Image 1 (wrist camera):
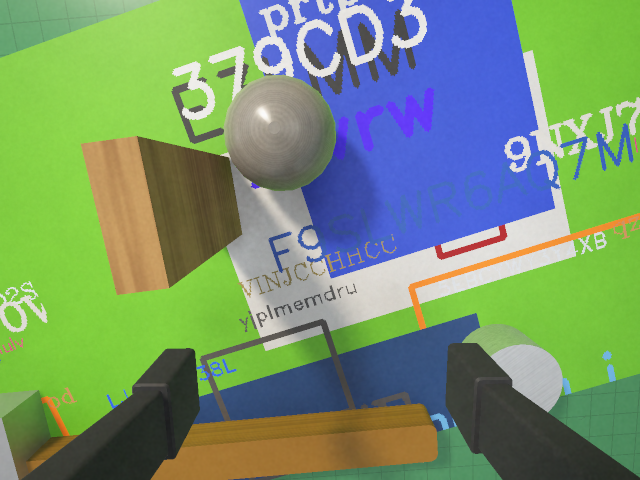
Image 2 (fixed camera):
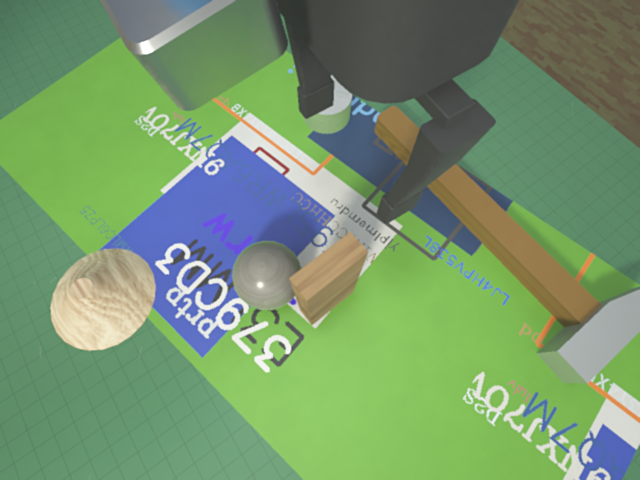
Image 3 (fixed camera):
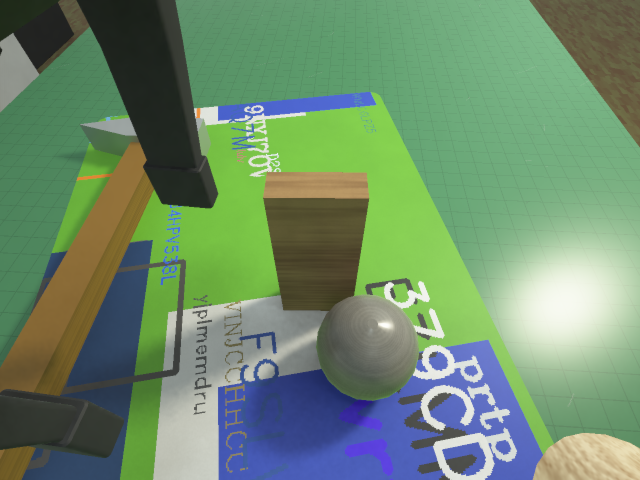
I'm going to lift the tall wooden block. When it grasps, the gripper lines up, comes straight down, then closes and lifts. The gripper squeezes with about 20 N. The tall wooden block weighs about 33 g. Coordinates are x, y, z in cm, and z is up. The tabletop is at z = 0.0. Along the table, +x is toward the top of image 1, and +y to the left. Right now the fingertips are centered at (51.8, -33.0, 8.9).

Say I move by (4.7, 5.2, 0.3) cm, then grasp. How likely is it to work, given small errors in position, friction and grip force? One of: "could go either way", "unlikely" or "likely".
could go either way
